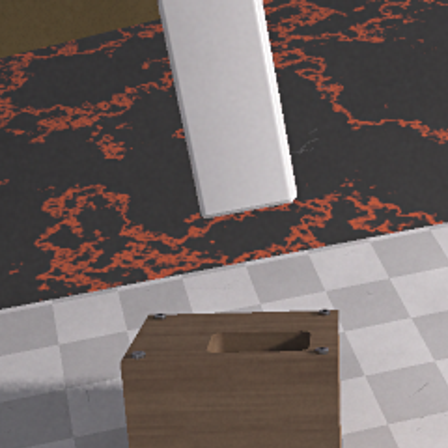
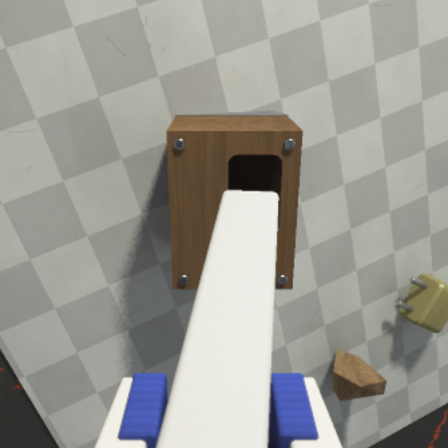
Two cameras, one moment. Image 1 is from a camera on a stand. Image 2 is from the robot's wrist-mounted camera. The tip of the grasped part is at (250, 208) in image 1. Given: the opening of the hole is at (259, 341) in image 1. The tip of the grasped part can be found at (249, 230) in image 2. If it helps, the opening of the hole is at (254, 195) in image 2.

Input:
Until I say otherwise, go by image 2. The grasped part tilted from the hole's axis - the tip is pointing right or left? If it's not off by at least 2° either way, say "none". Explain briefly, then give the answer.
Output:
Tip at (249, 230)
50 mm back along its center line: (238, 308)
If it were straight, that would be at (259, 286)
The difference has a component of 24.8 px left
At about 3.46 px/mm, that's 24.8 / 3.46 = 7.2 mm
Its tail end leans asin(7.2 / 50) = 8° that way, so its tip points right
Answer: Right
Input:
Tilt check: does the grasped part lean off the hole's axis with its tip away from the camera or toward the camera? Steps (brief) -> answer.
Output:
If it were straight, the grasped part would be seen about 19° from end-on
It's seen about 27° from end-on
Its tail end leans 27 - 19 = 8° away from the camera, so its tip points toward the camera
Answer: Toward
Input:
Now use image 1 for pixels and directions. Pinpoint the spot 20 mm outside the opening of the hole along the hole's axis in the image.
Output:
(256, 286)
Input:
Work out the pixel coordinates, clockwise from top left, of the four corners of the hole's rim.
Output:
(212, 332), (310, 330), (308, 350), (205, 353)
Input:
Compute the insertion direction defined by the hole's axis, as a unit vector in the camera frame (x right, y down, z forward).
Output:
[0.04, 0.92, 0.39]
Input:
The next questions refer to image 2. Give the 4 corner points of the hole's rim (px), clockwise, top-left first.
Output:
(228, 154), (282, 154), (278, 233), (227, 233)
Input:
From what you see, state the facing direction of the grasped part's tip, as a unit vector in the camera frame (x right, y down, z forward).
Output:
[0.11, -0.55, 0.83]
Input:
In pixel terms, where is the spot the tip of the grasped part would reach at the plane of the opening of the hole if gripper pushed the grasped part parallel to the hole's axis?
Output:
(244, 198)
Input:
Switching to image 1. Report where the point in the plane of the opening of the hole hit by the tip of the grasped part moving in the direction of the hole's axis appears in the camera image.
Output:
(257, 337)
